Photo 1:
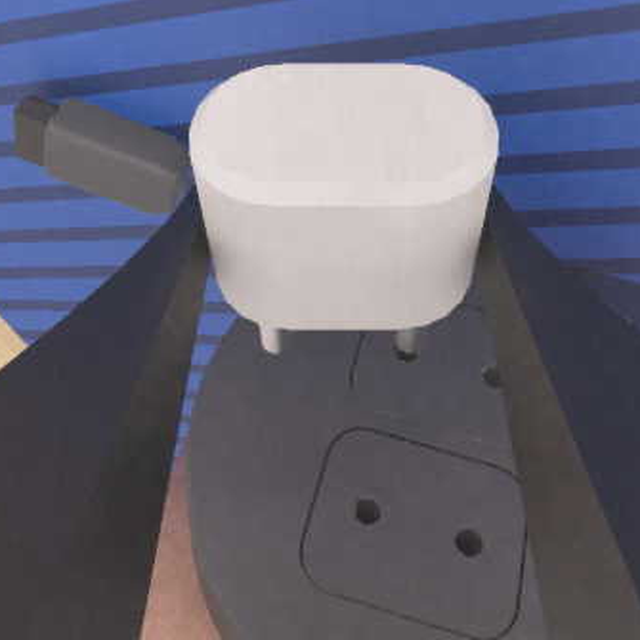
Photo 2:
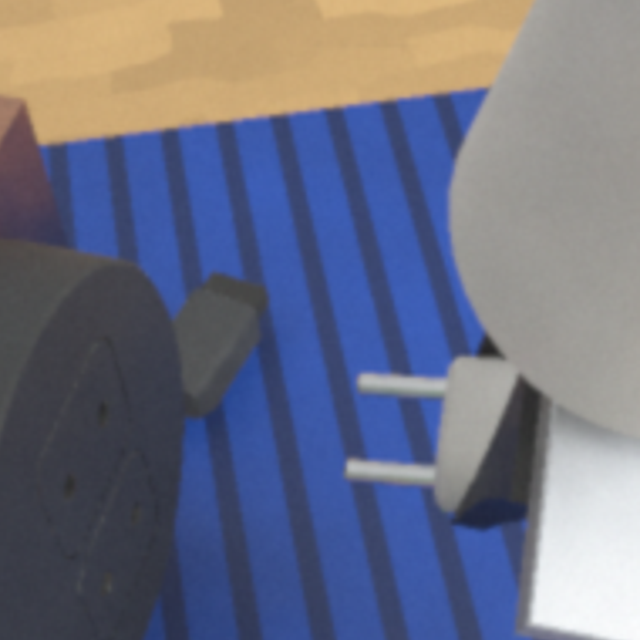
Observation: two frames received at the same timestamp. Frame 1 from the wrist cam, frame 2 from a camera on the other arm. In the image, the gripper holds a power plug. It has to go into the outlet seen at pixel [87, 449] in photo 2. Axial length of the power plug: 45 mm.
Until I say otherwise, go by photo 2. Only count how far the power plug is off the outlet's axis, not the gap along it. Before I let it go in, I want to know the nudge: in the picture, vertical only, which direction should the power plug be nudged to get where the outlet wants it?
Down
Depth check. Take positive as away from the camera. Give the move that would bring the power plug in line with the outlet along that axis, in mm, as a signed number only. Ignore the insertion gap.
-13.5
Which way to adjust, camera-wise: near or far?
Near.
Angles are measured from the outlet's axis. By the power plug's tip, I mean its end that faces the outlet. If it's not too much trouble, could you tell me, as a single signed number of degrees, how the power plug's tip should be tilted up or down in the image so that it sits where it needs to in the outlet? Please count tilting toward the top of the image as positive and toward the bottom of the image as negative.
+6°
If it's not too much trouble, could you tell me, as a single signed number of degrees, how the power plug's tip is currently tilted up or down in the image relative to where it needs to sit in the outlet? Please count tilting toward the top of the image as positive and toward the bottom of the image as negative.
-6°
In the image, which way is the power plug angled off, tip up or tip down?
Tip down
